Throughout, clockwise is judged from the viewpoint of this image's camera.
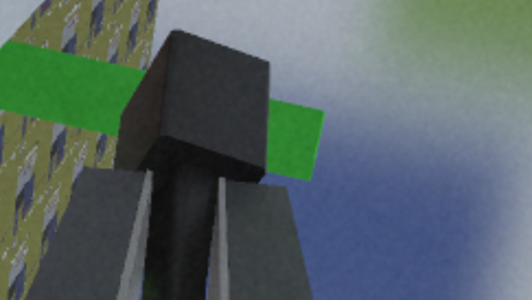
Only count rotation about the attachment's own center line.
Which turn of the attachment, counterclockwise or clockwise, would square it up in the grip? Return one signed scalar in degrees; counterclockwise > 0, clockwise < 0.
+20

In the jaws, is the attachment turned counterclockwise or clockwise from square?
clockwise
